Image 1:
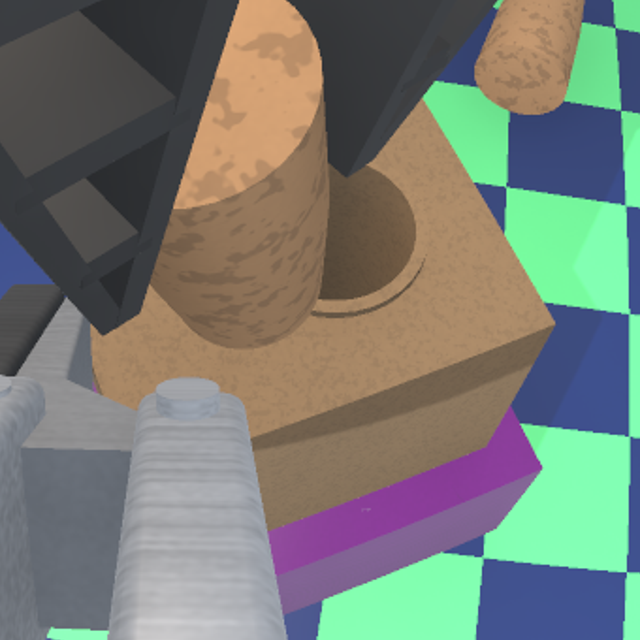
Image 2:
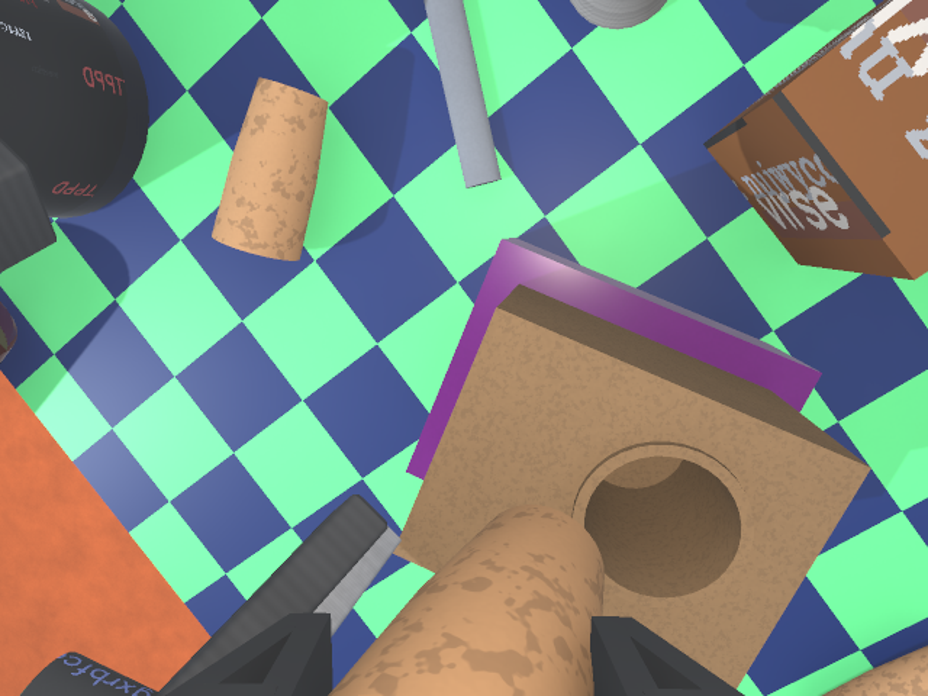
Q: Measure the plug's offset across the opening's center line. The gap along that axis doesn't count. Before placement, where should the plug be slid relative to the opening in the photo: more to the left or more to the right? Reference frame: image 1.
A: It should be slid more to the right.
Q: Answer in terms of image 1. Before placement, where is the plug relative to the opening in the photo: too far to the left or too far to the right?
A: It's too far to the left.
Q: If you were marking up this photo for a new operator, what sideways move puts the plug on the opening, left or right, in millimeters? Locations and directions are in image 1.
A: Right, 9.7 mm
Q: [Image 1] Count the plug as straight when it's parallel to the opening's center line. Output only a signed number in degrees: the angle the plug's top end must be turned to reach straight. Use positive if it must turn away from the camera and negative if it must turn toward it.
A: 8
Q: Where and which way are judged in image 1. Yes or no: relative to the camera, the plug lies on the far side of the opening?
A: No
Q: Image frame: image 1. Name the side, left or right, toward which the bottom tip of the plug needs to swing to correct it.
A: left
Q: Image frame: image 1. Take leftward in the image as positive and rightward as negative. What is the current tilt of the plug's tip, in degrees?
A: -7°
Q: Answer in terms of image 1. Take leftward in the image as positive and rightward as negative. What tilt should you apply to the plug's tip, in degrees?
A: 7°
